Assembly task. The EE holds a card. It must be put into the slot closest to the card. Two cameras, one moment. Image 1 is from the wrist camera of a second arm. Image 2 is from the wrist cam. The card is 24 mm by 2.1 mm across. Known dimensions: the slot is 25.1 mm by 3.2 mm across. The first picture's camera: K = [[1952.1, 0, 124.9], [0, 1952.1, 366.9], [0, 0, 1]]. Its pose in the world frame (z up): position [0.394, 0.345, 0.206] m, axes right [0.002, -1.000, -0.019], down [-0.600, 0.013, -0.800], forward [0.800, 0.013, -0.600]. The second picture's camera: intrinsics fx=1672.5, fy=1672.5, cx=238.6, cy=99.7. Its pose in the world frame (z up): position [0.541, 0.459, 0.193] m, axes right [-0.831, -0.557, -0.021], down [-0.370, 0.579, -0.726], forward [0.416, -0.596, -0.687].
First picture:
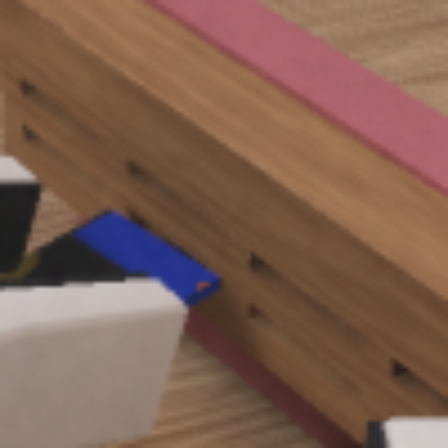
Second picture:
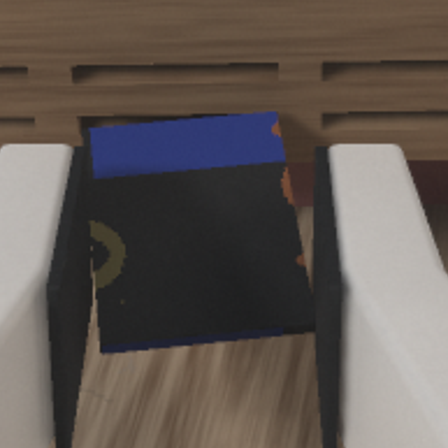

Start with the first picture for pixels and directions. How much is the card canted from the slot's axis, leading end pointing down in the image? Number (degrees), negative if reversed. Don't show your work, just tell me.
-8

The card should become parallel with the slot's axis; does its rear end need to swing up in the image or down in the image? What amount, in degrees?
Up, 8 degrees

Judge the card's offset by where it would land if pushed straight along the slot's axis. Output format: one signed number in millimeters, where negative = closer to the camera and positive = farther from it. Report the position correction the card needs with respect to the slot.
1

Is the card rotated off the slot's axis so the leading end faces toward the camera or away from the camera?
Away

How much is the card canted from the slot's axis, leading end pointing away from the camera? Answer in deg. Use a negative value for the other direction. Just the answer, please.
3
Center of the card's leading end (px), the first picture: (164, 247)
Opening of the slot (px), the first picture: (175, 252)
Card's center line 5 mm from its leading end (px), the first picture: (138, 262)
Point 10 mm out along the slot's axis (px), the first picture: (118, 275)
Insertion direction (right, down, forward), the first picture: [0.83, -0.35, 0.43]
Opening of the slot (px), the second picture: (178, 123)
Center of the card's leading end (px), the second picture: (179, 124)
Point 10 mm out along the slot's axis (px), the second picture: (176, 181)
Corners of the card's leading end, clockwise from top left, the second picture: (81, 127), (275, 109), (275, 121), (82, 139)
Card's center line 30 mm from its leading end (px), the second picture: (206, 324)
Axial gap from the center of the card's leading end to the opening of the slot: 2 mm
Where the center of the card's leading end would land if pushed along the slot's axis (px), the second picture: (179, 112)
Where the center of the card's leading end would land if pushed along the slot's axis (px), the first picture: (176, 242)
